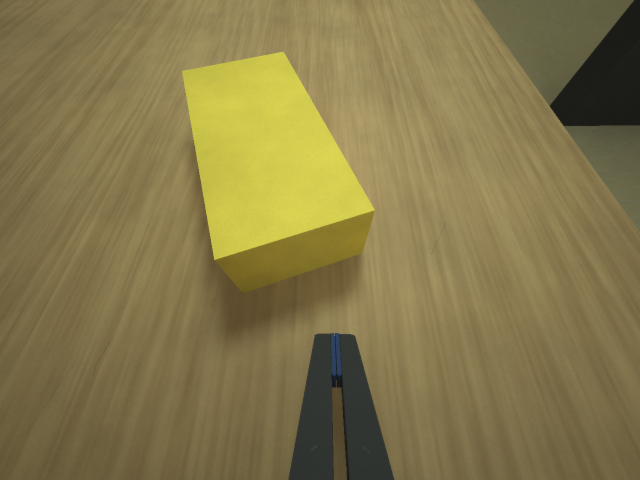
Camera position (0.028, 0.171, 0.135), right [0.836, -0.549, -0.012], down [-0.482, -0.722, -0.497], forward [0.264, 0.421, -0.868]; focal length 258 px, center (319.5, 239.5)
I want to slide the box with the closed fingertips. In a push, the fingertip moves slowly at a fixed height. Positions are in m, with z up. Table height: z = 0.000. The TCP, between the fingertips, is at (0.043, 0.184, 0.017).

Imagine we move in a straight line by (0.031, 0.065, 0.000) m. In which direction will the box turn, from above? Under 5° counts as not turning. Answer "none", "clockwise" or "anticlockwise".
anticlockwise

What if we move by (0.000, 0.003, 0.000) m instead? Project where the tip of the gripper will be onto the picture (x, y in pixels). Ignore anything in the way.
(330, 332)
